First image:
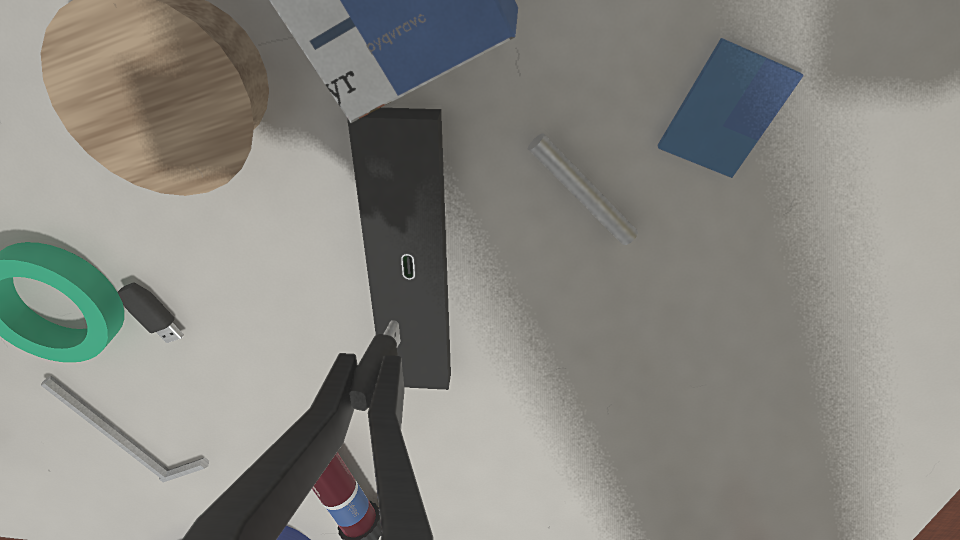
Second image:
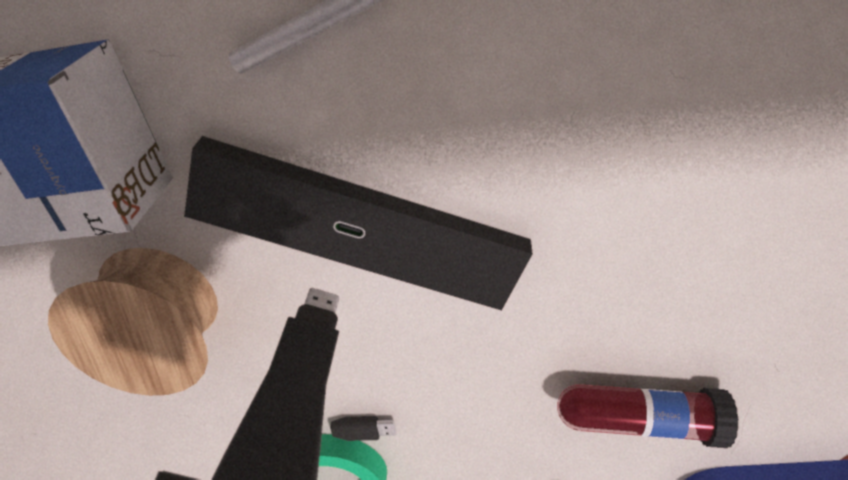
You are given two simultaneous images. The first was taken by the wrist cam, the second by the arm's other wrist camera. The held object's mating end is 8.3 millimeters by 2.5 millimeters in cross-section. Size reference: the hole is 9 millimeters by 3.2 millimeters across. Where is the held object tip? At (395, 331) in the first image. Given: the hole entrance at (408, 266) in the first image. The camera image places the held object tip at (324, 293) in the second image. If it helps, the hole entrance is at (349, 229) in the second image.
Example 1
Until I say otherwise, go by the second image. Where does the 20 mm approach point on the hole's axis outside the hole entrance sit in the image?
(337, 270)

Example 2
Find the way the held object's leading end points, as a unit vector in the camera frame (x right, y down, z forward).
[0.12, -0.69, 0.71]

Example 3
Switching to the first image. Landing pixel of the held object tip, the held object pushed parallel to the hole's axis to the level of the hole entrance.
(415, 262)

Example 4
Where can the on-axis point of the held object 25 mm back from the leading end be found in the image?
(360, 397)

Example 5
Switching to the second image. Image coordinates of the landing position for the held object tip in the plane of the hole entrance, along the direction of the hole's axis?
(346, 222)

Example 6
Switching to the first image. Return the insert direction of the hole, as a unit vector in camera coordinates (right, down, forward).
[0.07, -0.58, 0.81]

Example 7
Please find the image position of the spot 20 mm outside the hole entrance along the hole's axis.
(396, 305)

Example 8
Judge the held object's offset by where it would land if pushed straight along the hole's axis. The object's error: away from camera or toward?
Toward the camera.

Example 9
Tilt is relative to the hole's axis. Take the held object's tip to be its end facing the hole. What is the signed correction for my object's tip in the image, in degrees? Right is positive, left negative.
-9°

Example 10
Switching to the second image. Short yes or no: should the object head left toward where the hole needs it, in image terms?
No
